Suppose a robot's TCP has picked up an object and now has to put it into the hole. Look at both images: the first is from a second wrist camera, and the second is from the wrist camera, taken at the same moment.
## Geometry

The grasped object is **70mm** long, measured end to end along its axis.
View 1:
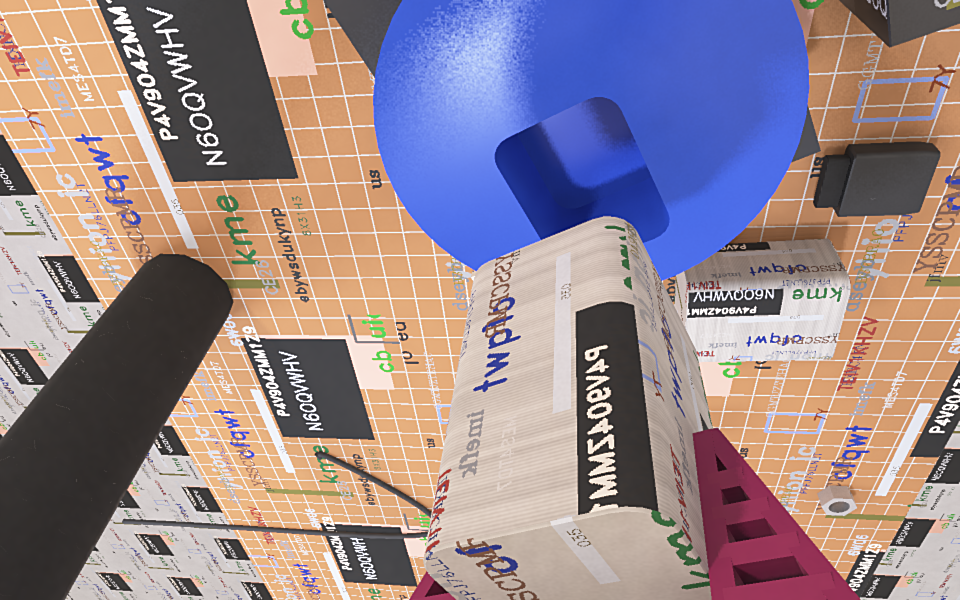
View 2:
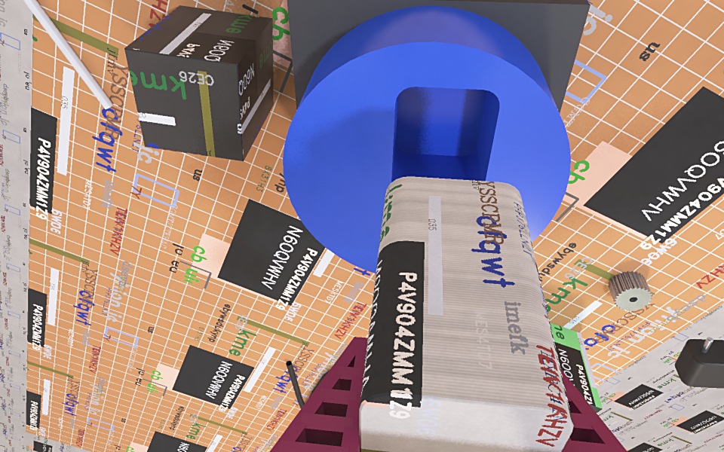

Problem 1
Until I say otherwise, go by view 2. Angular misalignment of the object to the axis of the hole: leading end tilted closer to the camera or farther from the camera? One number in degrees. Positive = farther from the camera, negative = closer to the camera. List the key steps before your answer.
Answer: If it were straight, the object would be seen about 42° from end-on
It's seen about 42° from end-on
Its tail end leans 42 - 42 = 0°
Answer: 0

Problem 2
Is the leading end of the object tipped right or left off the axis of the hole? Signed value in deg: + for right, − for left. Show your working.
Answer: Leading end at [445, 245]
50 mm back along its center line: [449, 385]
If it were straight, that would be at [450, 385]
The difference has a component of 0.7 px left
At about 4.26 px/mm, that's 0.7 / 4.26 = 0.2 mm
Its tail end leans asin(0.2 / 50) = 0° that way
Answer: 0

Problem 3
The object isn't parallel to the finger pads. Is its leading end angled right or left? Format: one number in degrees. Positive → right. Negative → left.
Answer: 0

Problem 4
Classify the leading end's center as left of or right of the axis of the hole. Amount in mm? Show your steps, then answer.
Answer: Leading end at [445, 245], hole at [441, 148]
Gap along the axis ≈ 59.8 mm
Pushed straight in, it lands at [441, 147]
Its miss has a component of 0.1 px right
Scale that way ≈ 2.49 px/mm
Offset = 0.1 / 2.49 = 0.0 mm
Answer: 0.0 mm

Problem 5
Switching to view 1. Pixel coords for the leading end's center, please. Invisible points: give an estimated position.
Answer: [588, 320]

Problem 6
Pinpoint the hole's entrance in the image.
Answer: [583, 190]

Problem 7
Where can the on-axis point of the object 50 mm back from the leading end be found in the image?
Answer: [594, 505]

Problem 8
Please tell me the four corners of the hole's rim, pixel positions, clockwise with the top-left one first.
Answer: [485, 148], [611, 87], [676, 230], [561, 273]

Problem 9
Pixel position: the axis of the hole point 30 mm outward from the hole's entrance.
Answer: [585, 247]

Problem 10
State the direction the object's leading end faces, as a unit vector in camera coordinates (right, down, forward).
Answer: [0.11, -0.63, 0.77]

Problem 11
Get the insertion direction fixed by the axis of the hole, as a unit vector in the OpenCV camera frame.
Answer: [0.11, -0.64, 0.76]

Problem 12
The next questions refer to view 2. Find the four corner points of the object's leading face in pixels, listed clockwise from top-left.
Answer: [387, 175], [524, 184], [493, 304], [382, 294]

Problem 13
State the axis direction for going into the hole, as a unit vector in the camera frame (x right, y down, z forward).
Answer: [0.11, -0.64, 0.76]

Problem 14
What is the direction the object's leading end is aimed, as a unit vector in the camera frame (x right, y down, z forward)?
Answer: [0.11, -0.64, 0.76]

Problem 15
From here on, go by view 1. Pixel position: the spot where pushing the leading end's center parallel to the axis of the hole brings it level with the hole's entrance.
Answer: [584, 191]

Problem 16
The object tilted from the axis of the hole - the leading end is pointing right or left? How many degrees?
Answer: 0°
